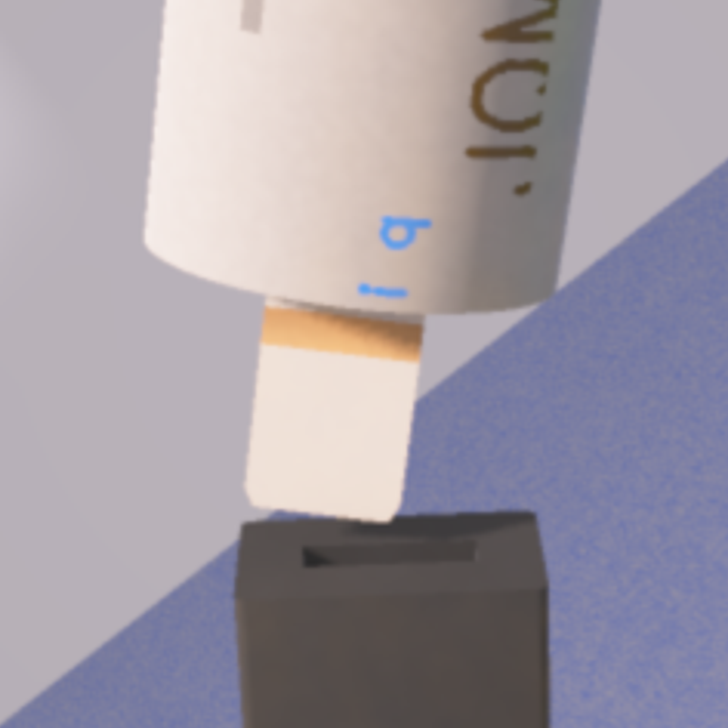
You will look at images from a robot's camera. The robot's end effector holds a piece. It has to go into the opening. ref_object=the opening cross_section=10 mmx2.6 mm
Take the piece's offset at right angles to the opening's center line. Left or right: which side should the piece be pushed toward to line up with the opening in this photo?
right

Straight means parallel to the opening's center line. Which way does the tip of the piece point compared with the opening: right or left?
Left

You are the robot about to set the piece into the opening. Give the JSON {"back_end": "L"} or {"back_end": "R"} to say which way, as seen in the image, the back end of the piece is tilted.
{"back_end": "R"}

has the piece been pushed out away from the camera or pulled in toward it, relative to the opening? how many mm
pushed out away from the camera, 0.7 mm
